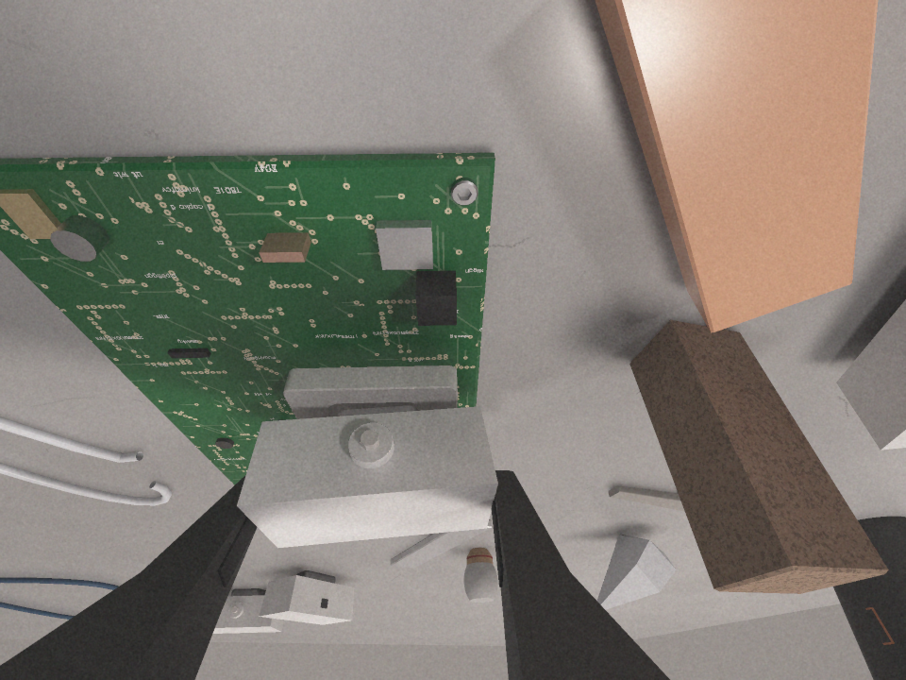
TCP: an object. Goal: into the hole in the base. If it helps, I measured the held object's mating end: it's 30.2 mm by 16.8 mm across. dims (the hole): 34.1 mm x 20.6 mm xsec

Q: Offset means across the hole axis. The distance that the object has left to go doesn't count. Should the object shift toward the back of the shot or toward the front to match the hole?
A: Toward the back
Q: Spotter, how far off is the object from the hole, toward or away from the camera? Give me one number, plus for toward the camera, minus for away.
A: +2.4 mm
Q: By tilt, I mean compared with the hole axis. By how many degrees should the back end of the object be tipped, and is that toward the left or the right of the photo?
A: 4°, toward the left.
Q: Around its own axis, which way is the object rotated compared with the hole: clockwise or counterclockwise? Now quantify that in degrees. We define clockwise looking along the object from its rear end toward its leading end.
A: clockwise, 1°
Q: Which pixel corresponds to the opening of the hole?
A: (377, 421)
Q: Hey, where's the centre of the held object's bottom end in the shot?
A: (380, 422)
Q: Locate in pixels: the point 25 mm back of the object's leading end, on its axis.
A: (378, 507)
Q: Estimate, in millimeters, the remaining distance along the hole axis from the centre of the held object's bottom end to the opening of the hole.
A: 1.7 mm
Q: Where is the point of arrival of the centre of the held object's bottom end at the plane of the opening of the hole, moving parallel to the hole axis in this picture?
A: (380, 417)
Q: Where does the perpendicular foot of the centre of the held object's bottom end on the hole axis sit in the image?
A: (377, 426)
